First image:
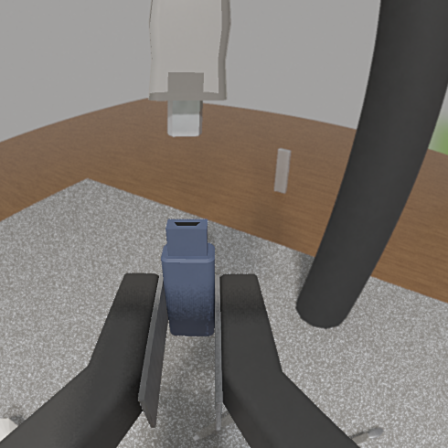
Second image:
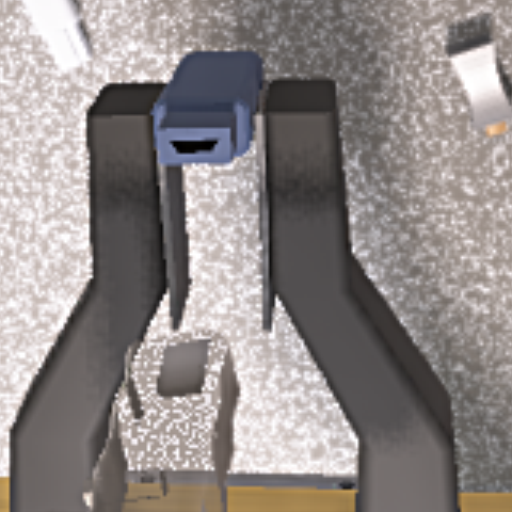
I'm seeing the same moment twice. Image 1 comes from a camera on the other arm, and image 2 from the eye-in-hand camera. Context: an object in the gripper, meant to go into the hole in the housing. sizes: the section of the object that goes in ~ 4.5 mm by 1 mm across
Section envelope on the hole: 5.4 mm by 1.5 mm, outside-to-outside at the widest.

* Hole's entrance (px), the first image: (186, 223)
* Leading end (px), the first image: (185, 135)
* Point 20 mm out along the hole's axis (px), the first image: (183, 122)
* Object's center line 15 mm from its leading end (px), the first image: (188, 20)
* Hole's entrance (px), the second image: (194, 146)
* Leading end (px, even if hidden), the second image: (189, 345)
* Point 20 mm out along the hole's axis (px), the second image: (166, 215)
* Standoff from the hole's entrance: 2.08 cm
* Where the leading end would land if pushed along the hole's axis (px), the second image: (213, 257)
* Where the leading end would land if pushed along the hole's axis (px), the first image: (190, 264)
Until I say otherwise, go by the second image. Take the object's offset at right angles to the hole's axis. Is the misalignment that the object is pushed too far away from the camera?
Yes
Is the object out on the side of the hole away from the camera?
Yes
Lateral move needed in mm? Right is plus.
-5.9 mm
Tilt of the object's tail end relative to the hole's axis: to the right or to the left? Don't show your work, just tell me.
Right
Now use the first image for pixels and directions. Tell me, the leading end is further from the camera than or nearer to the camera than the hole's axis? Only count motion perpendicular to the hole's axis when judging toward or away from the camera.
Nearer
